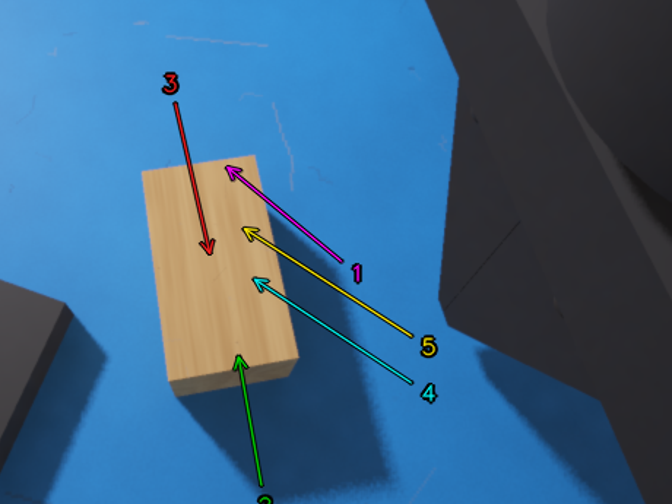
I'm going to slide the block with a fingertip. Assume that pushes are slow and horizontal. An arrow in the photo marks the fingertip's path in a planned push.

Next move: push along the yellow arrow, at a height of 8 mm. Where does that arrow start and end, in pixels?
From (411, 336) to (244, 228)

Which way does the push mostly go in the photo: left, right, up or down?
left

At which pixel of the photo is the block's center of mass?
(215, 274)

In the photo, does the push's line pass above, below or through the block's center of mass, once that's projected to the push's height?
Above it

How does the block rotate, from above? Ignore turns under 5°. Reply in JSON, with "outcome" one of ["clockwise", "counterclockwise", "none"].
{"outcome": "counterclockwise"}
